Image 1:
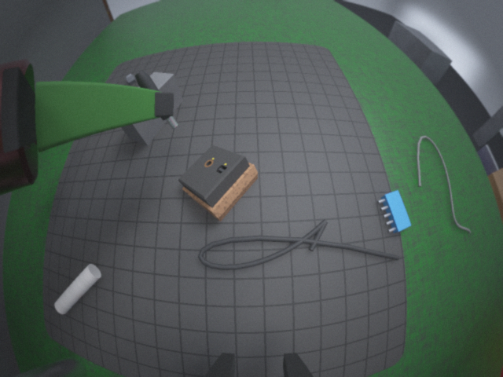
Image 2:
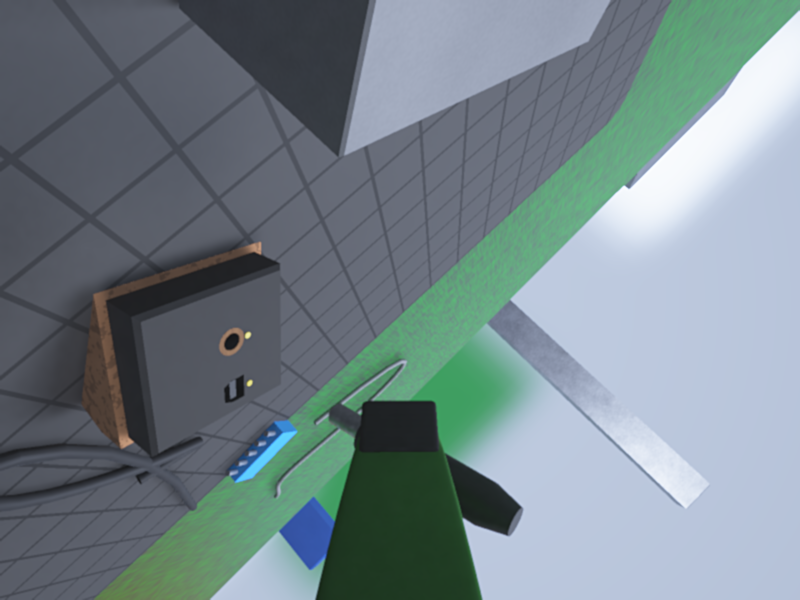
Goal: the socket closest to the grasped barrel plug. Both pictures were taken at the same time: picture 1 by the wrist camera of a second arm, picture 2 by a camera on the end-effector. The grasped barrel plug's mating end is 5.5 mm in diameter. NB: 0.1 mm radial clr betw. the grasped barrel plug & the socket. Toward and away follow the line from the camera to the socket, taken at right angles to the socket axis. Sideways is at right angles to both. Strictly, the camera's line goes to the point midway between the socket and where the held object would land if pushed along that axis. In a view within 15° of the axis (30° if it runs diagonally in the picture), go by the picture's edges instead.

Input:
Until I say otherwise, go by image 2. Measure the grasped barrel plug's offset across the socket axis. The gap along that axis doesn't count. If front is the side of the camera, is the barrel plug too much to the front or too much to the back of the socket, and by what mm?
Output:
Too much to the front, 5.1 mm.
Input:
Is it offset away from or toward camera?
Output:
Toward
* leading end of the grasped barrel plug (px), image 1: (175, 127)
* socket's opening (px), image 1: (208, 163)
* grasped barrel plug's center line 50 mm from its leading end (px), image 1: (139, 73)
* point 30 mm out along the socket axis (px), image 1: (191, 138)
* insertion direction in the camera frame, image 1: [0.33, 0.59, 0.74]
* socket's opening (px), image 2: (231, 341)
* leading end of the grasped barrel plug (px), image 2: (333, 412)
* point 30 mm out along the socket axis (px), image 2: (302, 383)
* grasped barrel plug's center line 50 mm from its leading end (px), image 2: (512, 519)
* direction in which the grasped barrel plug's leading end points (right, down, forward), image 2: [-0.79, -0.34, 0.51]
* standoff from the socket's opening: 46.1 mm
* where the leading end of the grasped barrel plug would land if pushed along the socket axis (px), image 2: (217, 341)
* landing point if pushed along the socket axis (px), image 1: (203, 166)
